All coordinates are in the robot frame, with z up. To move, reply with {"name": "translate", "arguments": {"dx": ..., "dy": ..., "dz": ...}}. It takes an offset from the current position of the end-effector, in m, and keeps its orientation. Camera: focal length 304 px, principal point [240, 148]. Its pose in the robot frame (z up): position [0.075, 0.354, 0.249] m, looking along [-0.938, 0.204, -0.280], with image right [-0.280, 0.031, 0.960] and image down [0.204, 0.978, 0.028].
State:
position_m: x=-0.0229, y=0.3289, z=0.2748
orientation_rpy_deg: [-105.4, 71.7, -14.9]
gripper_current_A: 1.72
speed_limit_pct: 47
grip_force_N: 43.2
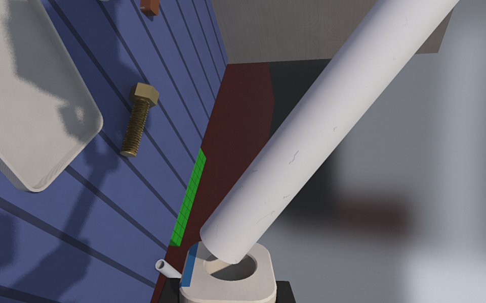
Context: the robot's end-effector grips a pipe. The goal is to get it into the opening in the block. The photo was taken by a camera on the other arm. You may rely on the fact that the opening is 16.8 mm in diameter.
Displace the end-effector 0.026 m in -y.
{"name": "translate", "arguments": {"dx": 0.0000, "dy": -0.0260, "dz": 0.0000}}

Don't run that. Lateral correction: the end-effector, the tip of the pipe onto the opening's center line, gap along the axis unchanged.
{"name": "translate", "arguments": {"dx": -0.0002, "dy": 0.0003, "dz": 0.0035}}

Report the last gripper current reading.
1.72 A
